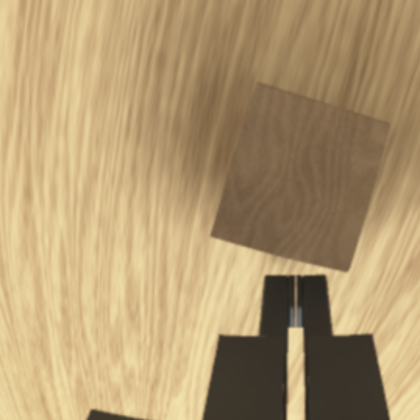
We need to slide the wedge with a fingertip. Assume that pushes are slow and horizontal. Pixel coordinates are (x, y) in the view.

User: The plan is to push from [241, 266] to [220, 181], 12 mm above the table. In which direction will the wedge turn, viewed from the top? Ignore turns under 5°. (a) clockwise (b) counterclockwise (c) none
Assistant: a
